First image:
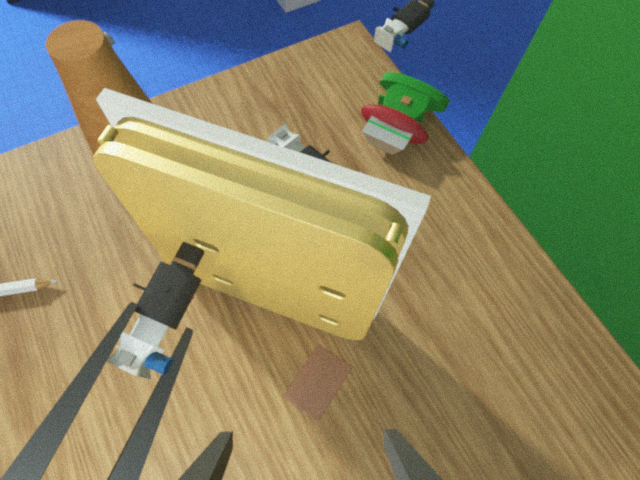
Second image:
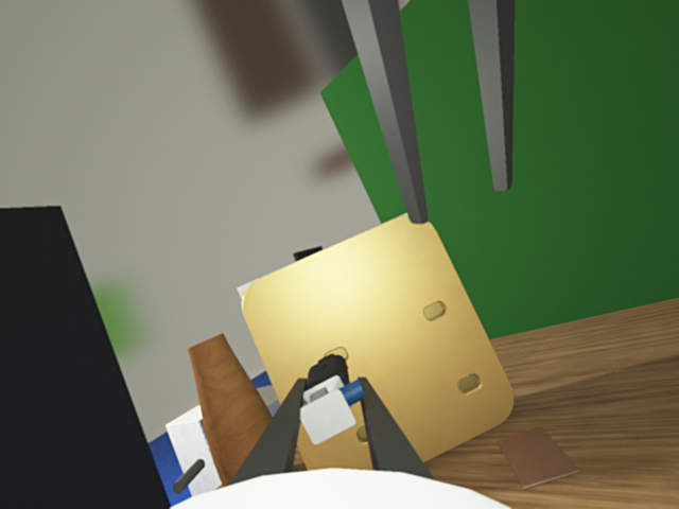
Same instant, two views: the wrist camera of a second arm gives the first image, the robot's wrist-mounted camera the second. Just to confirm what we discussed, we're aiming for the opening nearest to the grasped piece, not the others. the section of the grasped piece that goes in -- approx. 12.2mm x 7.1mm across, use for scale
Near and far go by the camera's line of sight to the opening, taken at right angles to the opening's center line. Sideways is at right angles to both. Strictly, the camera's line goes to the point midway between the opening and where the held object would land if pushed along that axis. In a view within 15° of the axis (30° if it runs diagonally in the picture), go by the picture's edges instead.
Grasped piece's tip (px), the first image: x=193, y=246
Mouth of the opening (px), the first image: x=206, y=246
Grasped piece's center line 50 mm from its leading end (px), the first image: x=145, y=337
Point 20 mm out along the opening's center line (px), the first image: x=188, y=280
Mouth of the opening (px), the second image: x=336, y=357
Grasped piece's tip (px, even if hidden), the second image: x=327, y=361
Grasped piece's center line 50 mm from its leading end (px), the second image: x=327, y=398
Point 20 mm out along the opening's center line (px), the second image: x=336, y=364
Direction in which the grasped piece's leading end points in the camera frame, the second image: [-0.03, 0.00, 1.00]
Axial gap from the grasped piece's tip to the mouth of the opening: 2.8 mm
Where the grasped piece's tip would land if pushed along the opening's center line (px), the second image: x=327, y=360
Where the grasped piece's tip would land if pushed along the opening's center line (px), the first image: x=196, y=242

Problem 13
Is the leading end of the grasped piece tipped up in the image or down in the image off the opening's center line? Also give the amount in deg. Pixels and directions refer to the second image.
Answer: Up, 6°

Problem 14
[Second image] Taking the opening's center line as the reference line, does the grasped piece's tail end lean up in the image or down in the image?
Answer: Down

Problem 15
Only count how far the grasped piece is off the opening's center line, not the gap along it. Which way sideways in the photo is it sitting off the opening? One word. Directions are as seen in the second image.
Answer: left

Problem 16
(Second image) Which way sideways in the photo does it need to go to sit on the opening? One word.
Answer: right

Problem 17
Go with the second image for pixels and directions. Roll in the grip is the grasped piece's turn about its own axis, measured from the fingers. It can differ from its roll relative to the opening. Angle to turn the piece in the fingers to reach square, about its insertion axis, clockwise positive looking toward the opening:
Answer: +27°

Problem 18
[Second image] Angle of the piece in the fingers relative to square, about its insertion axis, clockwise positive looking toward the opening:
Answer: -27°

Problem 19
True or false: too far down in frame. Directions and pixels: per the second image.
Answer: True

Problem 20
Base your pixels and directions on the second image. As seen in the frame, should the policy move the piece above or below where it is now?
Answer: Above

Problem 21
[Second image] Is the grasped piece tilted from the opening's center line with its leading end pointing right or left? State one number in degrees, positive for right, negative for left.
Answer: -1

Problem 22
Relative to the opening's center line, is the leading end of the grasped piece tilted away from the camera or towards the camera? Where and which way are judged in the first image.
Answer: Towards

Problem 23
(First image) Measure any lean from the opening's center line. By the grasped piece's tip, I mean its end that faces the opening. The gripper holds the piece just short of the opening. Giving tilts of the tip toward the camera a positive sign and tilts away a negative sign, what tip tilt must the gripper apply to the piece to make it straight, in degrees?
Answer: -6°
